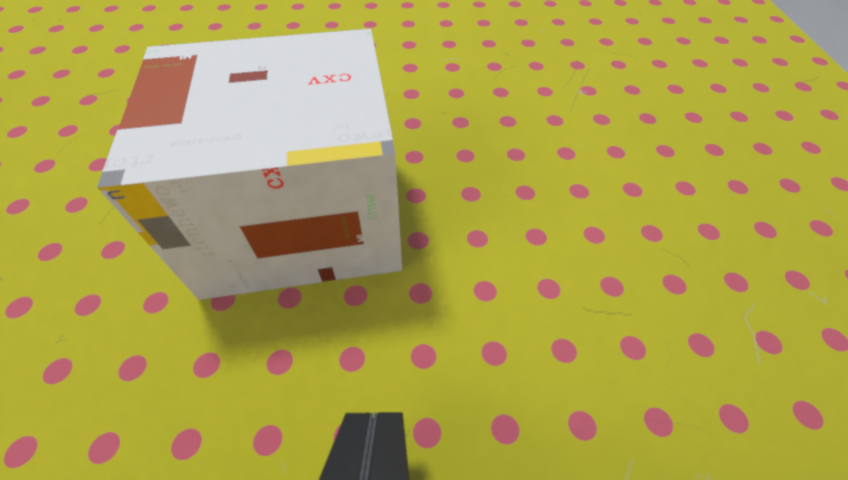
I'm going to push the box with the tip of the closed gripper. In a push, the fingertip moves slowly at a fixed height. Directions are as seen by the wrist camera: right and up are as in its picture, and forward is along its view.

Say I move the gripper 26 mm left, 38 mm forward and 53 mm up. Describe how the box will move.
It slides along with almost no turn.

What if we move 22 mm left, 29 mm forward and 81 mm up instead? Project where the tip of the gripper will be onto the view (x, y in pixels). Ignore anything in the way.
[312, 141]

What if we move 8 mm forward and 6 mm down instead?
[379, 463]
